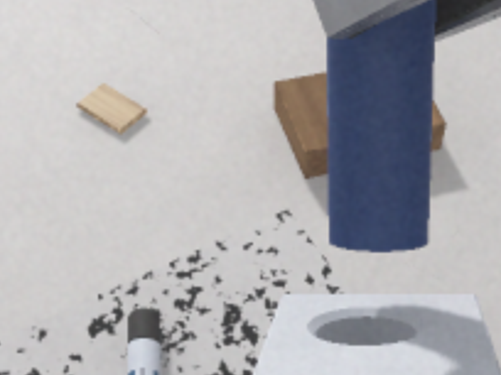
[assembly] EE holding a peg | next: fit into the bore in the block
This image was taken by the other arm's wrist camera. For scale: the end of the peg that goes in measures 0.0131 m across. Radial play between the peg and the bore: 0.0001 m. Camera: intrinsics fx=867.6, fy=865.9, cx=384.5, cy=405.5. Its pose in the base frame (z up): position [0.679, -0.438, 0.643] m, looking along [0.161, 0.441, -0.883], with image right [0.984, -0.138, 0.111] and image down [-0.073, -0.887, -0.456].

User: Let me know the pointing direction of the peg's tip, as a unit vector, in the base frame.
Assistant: [-0.02, -0.65, -0.76]
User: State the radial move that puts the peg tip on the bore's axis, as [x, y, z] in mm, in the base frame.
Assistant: [-2.6, -4.0, 3.2]
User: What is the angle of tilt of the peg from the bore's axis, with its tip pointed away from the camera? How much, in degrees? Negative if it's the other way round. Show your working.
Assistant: If it were straight, the peg would be seen about 76° from end-on
It's seen about 79° from end-on
Its back end leans 79 - 76 = 3° further from the camera, so its tip points nearer to the camera
=> -3
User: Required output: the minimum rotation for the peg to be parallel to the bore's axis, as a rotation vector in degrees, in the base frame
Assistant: [2, -1, 1]
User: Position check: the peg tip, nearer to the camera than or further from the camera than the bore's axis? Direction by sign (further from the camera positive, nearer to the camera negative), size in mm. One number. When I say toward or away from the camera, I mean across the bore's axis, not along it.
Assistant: 5.4
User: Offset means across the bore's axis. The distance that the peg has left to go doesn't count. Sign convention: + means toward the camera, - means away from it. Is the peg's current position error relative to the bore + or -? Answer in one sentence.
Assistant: The error is -.
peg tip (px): (378, 241)
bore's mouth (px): (366, 325)
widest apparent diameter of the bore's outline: 102 px
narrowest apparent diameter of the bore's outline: 33 px
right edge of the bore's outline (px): (417, 324)
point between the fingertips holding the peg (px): (364, 3)
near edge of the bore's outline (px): (365, 342)
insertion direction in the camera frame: [0.00, 0.91, 0.41]
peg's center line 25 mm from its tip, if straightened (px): (378, 35)
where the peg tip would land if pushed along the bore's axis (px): (378, 312)
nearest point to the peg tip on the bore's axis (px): (365, 251)
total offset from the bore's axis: 5.7 mm
